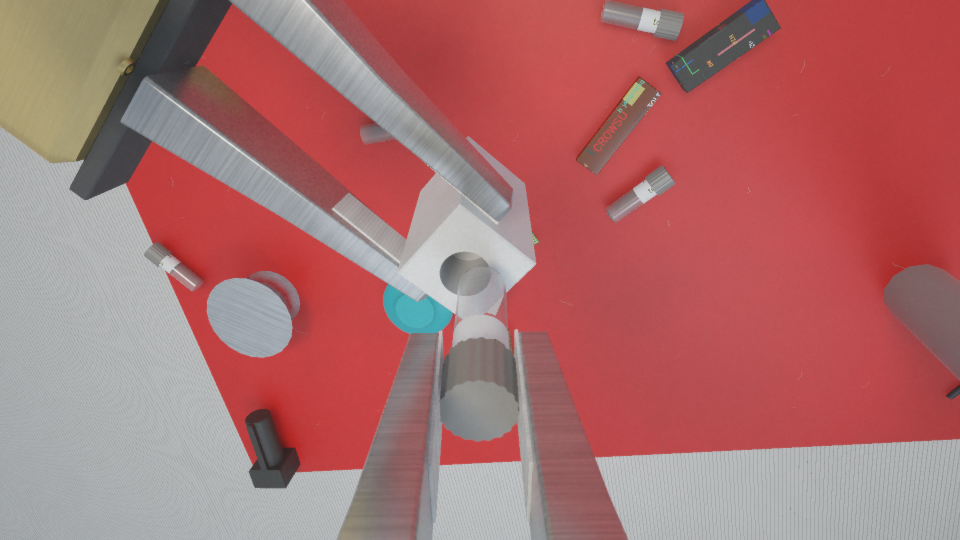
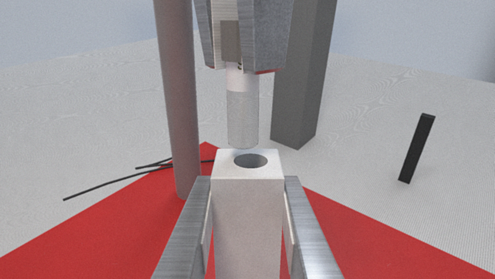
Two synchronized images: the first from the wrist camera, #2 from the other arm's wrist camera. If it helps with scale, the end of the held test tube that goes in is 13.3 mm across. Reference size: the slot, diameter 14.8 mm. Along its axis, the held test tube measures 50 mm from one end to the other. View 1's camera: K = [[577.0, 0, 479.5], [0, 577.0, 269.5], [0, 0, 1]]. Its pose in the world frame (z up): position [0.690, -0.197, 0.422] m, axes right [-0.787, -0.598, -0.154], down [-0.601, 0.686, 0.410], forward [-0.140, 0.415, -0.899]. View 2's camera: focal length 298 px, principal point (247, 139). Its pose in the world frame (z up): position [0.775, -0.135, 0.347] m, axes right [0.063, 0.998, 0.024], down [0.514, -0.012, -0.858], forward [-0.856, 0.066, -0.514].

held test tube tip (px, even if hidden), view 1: (482, 285)
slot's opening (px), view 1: (465, 274)
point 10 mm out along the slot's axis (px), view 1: (463, 292)
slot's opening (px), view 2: (250, 160)
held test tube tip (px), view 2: (243, 144)
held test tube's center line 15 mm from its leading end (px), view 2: (243, 110)
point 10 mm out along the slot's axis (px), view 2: (250, 139)
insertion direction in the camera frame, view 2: [0.00, 0.93, 0.37]
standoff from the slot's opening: 0.6 cm
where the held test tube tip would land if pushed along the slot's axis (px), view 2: (243, 156)
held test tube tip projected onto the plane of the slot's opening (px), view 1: (482, 274)
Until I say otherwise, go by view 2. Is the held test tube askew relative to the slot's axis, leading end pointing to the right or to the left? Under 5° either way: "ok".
ok
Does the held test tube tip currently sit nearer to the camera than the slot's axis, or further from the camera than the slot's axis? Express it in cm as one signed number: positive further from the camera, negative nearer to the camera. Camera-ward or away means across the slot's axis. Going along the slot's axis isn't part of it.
+0.4
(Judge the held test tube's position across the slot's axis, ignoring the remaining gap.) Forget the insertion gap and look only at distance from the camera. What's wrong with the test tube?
Too far from the camera.
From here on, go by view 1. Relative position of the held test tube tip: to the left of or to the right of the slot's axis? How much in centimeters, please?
right, 0.5 cm
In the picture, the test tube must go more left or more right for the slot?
More left
